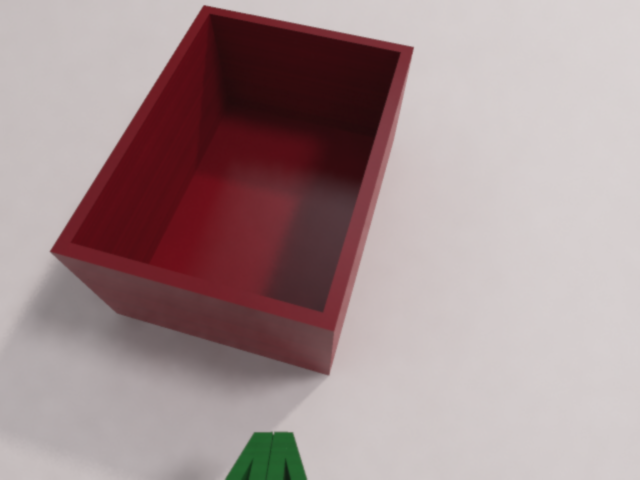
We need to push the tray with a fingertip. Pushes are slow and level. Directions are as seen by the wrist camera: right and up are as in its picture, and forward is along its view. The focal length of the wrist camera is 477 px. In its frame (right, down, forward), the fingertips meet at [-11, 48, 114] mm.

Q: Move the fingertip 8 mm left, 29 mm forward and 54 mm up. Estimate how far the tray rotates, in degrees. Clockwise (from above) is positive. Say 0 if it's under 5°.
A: 0
